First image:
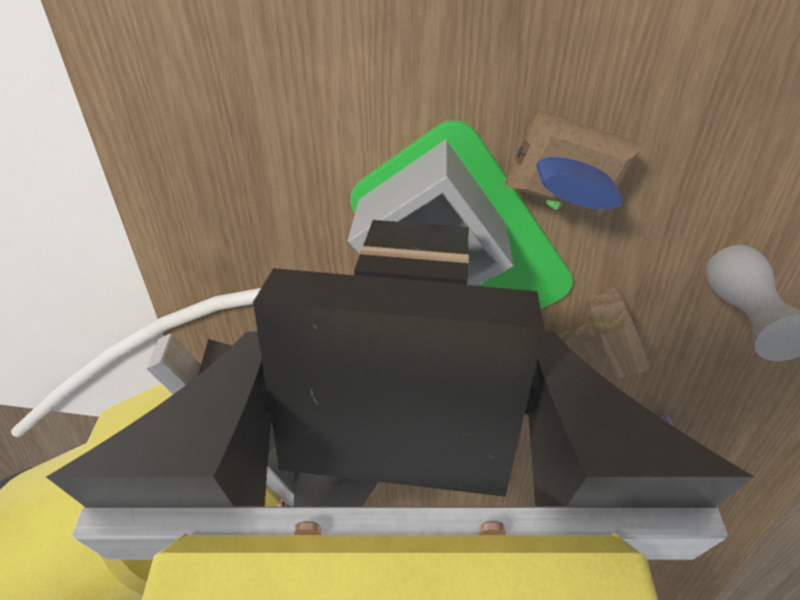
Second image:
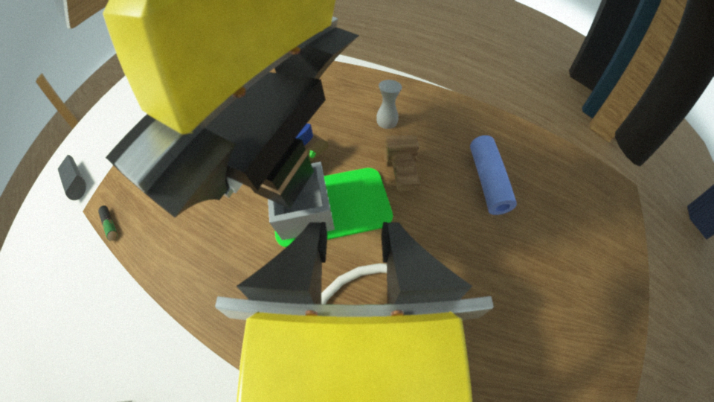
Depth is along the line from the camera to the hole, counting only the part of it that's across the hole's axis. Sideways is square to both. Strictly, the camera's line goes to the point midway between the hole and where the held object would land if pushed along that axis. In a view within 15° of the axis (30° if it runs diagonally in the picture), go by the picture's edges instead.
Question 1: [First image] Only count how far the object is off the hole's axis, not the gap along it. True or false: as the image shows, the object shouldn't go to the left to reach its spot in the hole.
True
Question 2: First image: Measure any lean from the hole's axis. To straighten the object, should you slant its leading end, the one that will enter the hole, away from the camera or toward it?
toward
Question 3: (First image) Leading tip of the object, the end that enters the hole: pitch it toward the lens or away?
Toward the lens
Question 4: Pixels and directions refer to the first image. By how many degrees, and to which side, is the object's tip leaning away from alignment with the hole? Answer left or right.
3 degrees, right
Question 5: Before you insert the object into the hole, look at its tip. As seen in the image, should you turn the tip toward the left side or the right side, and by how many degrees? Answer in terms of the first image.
The left side, 3 degrees
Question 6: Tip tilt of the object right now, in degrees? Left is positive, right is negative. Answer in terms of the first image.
-3°
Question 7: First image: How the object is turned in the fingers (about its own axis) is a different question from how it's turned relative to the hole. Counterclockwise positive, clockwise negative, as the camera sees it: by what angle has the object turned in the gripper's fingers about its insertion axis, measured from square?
-2°
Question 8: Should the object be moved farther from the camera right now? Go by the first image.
Yes
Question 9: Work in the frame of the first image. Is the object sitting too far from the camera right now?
No
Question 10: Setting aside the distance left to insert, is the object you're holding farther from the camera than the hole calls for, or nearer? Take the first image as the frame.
Nearer
